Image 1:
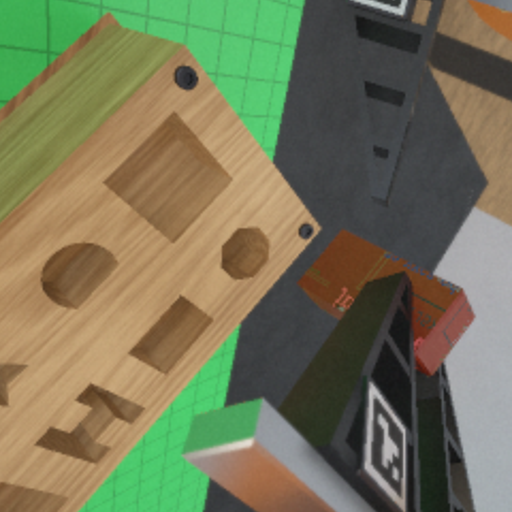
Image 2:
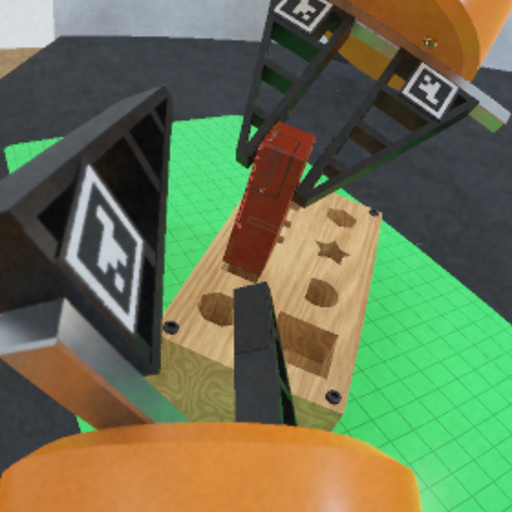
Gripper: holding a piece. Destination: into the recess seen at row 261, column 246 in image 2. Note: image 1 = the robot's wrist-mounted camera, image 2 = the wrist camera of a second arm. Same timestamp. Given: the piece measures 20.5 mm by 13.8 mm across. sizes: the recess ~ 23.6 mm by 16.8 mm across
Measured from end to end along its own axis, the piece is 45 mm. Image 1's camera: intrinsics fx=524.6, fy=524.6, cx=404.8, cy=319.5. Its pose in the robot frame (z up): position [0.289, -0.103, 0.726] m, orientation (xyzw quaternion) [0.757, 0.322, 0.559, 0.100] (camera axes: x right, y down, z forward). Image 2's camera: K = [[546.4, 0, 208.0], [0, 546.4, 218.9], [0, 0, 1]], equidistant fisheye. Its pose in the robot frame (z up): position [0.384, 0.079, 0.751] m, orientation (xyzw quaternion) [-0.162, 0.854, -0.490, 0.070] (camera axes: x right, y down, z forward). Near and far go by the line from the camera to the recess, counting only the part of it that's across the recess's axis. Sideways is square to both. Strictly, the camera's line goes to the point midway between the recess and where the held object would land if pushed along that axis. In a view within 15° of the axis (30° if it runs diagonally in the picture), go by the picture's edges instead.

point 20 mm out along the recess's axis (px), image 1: (206, 364)
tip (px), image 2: (249, 253)
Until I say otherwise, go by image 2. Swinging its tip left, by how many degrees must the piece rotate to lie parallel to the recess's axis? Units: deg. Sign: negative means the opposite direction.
0
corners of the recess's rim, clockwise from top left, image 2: (237, 241), (270, 255), (256, 284), (220, 268)
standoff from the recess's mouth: 0.037 m
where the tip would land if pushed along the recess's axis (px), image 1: (256, 226)
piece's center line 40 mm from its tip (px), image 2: (284, 153)
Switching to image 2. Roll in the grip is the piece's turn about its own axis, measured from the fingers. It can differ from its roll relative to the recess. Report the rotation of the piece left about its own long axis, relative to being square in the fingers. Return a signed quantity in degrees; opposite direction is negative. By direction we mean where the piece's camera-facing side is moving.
-8
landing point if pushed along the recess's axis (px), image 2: (223, 326)
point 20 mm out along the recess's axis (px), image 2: (258, 226)
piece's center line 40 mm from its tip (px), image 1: (431, 326)
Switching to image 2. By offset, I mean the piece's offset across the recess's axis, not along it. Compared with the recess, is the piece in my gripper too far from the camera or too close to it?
It's too close to the camera.
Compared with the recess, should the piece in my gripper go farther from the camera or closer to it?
It should go farther from the camera.
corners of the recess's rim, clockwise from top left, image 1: (181, 294), (214, 319), (166, 374), (127, 353)
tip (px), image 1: (328, 268)
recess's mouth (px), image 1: (173, 335)
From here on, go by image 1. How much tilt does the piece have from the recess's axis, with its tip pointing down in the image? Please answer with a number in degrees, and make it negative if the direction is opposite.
0
